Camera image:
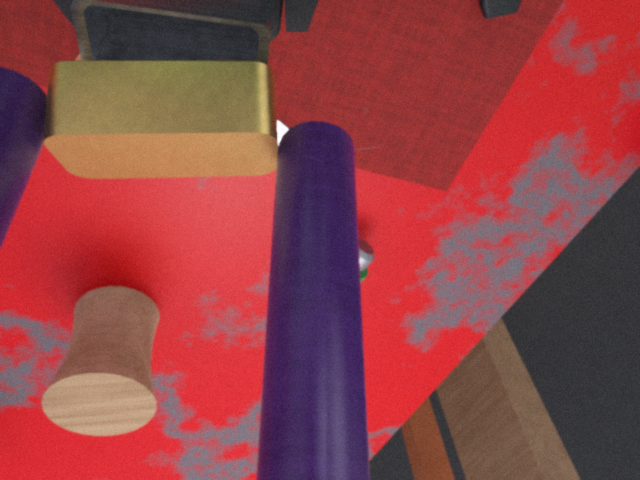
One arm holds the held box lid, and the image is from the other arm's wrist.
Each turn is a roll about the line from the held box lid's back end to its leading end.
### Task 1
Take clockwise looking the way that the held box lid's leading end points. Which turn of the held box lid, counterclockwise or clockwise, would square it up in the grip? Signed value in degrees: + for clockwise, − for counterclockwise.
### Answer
+6
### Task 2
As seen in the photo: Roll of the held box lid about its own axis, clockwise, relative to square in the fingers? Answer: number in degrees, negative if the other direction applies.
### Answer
-6
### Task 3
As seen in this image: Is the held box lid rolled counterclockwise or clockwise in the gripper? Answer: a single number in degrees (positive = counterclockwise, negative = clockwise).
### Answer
+6
